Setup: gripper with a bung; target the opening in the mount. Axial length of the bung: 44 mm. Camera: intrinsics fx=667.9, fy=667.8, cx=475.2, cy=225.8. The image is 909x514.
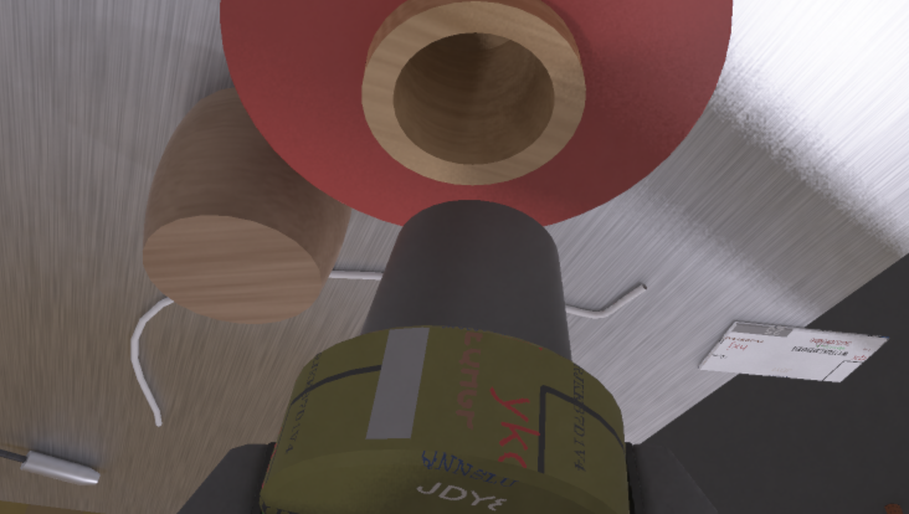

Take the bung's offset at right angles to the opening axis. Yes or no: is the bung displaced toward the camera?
No
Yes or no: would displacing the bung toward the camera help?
Yes
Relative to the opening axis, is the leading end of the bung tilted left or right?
Right
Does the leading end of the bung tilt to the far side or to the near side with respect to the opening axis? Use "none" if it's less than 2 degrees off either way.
none
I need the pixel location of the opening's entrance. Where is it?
[473, 104]
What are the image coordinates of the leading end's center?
[476, 258]
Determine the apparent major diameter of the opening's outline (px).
161
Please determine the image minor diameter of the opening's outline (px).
131
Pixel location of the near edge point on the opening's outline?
[472, 32]
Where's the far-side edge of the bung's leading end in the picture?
[477, 308]
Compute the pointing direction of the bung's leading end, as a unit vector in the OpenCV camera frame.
[0.09, -0.72, 0.69]
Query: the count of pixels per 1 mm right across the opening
5.2
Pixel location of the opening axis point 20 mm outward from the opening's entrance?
[475, 174]
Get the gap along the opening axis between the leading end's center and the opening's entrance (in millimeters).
35.4
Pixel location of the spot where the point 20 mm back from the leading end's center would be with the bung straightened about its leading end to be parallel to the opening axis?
[479, 366]
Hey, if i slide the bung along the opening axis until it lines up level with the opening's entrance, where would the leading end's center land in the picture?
[473, 122]
